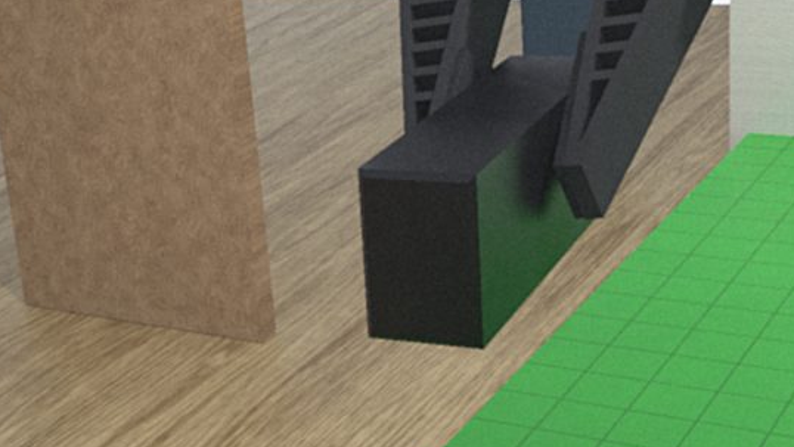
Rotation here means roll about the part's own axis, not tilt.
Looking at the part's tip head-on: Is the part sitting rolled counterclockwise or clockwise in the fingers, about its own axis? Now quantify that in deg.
clockwise, 8 degrees

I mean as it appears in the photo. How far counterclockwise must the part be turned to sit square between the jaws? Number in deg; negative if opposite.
8

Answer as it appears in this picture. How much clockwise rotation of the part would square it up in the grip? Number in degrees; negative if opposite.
-8
